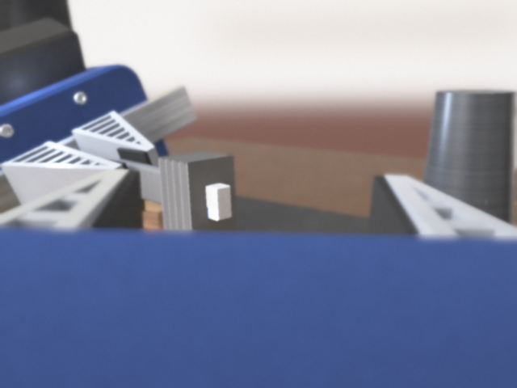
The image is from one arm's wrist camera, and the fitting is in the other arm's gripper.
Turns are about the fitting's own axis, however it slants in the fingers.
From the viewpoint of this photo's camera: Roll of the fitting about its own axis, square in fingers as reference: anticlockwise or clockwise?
Clockwise
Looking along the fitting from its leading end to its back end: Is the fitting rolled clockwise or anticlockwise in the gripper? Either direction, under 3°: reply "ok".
Clockwise
